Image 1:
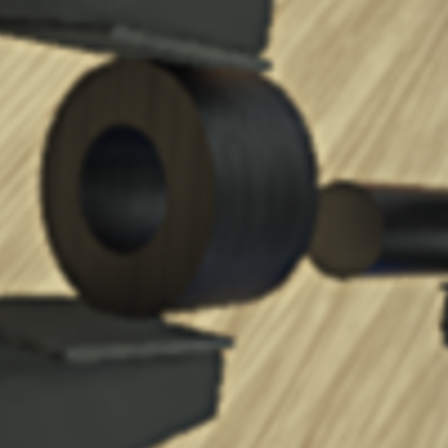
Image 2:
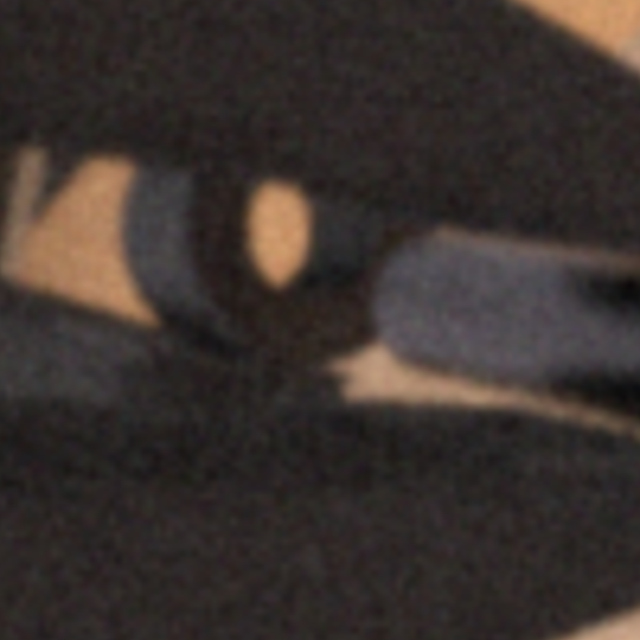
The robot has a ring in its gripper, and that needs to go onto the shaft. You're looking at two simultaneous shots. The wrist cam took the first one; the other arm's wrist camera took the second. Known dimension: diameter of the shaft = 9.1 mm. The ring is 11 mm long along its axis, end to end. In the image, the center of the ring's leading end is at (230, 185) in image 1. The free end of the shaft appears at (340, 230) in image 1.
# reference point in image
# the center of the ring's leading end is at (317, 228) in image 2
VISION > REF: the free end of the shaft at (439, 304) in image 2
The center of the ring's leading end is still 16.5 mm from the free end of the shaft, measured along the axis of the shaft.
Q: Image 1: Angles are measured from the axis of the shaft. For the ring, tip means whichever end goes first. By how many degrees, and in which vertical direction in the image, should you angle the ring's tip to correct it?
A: 3° down
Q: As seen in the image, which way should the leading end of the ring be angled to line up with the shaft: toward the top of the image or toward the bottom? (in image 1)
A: bottom
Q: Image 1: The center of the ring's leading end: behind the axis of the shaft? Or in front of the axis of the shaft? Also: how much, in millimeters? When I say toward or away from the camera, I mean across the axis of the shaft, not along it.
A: 0.6 mm in front
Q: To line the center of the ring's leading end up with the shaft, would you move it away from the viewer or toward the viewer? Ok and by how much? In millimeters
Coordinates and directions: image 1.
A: 0.6 mm away
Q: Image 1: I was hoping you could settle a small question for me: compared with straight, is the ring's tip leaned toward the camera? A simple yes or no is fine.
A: Yes
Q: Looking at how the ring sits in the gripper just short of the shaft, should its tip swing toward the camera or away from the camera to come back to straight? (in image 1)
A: Its tip should swing 4° away from the camera.
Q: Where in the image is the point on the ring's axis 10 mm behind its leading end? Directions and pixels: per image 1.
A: (136, 188)
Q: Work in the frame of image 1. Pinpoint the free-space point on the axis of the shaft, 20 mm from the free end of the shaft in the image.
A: (193, 228)
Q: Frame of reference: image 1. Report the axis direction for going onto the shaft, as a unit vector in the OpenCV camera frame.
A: [0.61, 0.07, 0.79]
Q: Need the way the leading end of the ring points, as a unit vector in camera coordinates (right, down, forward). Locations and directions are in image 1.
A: [0.66, 0.00, 0.75]
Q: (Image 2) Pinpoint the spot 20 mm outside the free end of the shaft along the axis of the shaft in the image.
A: (286, 275)
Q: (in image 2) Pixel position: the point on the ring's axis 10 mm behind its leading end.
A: (255, 229)
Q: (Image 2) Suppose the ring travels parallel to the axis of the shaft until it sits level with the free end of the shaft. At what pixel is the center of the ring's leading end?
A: (447, 248)
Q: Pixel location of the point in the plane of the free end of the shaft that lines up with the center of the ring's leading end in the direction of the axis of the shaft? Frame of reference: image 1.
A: (347, 191)
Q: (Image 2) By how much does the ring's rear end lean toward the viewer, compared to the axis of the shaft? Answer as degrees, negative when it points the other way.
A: -3
